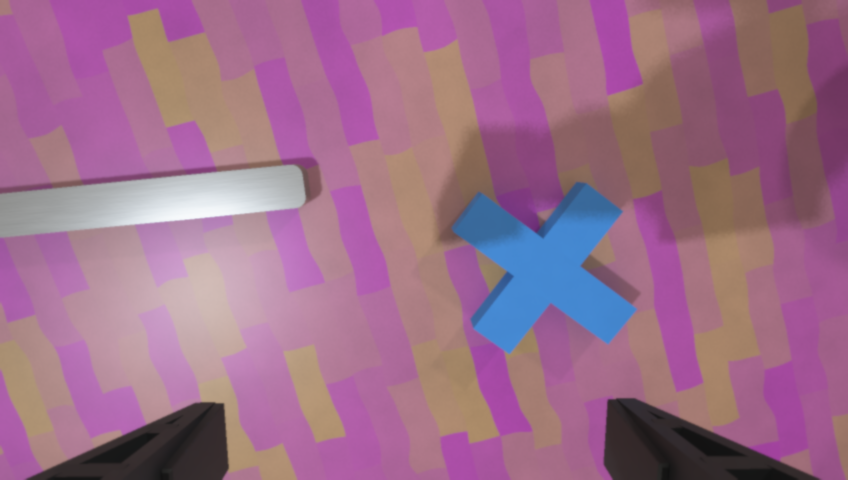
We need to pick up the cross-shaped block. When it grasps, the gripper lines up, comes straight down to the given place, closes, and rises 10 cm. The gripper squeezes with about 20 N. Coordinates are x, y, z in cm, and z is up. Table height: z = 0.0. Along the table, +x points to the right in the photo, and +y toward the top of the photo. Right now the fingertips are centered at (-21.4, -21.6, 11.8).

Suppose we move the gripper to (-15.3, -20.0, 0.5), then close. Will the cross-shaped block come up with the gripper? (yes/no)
yes

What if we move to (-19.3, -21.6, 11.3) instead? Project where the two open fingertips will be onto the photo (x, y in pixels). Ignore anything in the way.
(320, 423) and (680, 420)

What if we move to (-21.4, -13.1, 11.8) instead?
(200, 54) and (628, 55)

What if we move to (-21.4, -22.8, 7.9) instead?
(275, 404) and (556, 401)

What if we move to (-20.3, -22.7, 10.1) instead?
(294, 437) and (618, 433)

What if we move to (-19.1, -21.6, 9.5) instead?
(342, 389) and (656, 386)

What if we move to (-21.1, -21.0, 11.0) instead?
(251, 397) and (607, 394)
